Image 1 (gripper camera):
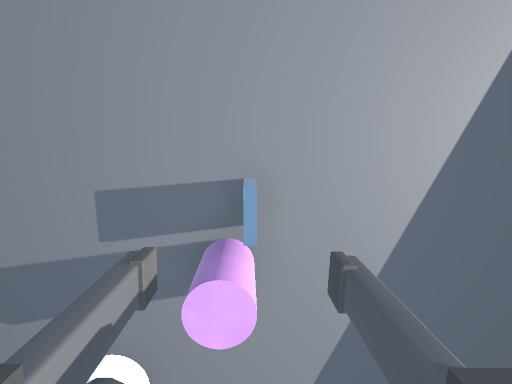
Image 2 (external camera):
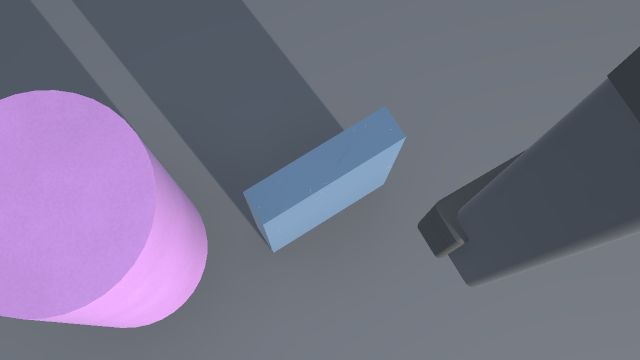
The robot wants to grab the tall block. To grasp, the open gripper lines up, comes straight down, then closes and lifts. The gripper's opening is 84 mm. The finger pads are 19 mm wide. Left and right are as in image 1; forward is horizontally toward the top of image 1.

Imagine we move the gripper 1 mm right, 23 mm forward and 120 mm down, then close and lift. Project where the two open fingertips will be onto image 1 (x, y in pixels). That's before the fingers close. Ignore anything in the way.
(200, 186) and (293, 189)

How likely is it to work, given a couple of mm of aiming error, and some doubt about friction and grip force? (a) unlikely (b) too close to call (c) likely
c
